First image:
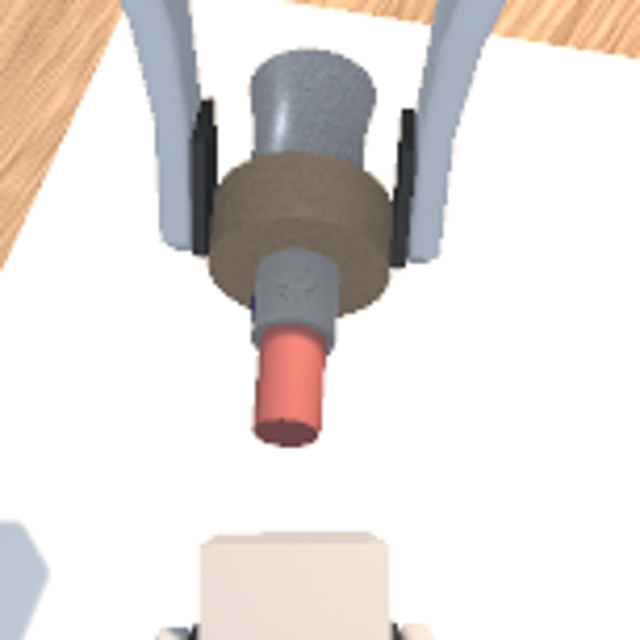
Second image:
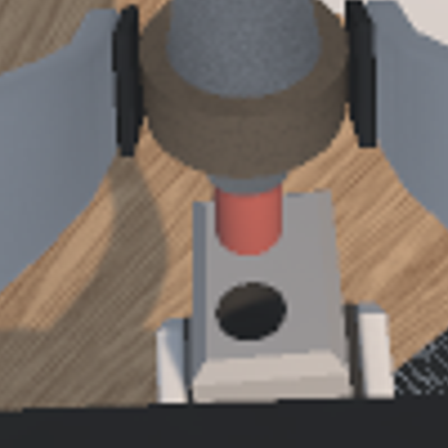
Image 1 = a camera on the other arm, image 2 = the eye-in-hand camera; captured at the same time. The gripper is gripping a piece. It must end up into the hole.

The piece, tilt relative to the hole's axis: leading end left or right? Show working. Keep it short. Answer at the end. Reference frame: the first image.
Leading end at [286, 433]
50 mm back along its center line: [311, 112]
If it were straight, that would be at [282, 109]
The difference has a component of 29.3 px right
At about 7.04 px/mm, that's 29.3 / 7.04 = 4.2 mm
Its back end leans asin(4.2 / 50) = 5° that way, so its leading end points left
So: left
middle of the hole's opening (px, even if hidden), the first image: [276, 553]
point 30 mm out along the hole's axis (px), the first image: [274, 339]
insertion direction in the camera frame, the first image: [0.01, 0.96, -0.27]
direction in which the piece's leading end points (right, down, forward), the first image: [-0.07, 0.96, -0.28]
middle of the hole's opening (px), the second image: [251, 311]
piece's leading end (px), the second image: [248, 231]
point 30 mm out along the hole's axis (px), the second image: [228, 171]
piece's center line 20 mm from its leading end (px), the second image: [245, 127]
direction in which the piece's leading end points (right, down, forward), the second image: [0.02, 0.75, 0.66]
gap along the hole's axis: 16.7 mm
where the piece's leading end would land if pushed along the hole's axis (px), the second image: [260, 305]
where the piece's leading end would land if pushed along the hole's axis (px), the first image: [287, 555]
